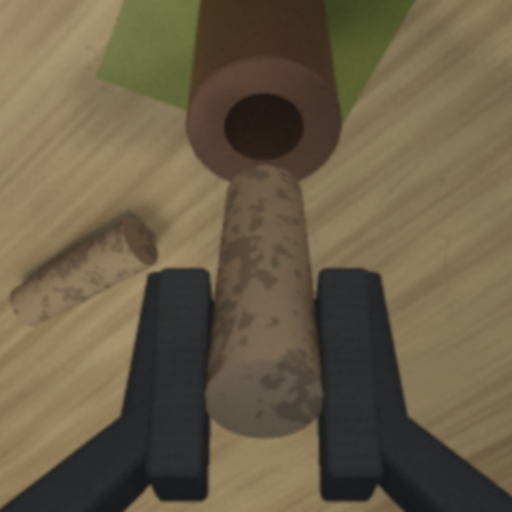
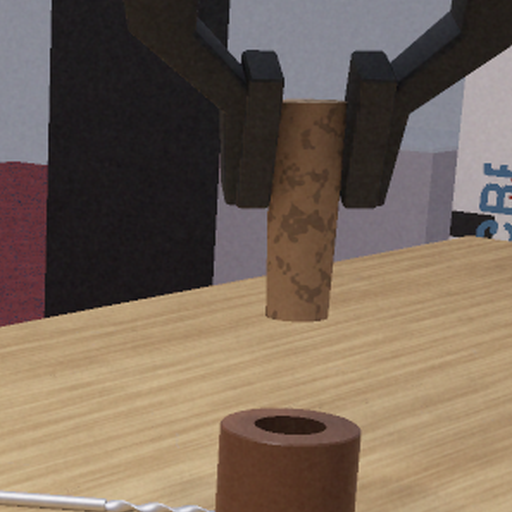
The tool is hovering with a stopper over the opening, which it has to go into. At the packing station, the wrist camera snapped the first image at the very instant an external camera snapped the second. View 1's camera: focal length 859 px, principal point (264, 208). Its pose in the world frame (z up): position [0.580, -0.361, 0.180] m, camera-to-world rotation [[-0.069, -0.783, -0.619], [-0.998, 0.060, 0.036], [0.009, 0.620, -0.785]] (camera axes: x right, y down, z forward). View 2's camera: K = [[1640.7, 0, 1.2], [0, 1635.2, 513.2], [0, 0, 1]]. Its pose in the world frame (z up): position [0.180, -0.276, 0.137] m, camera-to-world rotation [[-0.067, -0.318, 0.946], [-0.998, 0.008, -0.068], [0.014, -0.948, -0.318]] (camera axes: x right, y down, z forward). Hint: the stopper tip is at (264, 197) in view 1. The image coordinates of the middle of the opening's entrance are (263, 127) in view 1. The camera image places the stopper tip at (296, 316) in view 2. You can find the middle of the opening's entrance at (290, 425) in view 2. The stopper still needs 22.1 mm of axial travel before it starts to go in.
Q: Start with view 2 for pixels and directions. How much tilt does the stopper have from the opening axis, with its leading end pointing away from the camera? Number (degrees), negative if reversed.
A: -1
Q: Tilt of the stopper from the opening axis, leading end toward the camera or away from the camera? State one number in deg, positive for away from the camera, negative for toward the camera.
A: -1
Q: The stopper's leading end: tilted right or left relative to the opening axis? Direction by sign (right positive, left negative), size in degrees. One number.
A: 1
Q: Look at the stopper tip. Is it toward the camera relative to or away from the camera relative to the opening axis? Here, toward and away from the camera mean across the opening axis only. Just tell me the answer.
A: Away
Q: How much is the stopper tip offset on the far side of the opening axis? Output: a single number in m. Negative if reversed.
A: 0.0012
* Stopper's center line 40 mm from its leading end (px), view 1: (264, 389)
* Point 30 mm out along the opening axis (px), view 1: (265, 234)
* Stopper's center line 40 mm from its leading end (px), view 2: (308, 110)
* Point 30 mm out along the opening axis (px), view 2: (301, 278)
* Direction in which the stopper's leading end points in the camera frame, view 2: [0.00, 0.96, 0.29]
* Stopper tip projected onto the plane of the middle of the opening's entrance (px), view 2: (288, 423)
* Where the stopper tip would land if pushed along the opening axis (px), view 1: (263, 122)
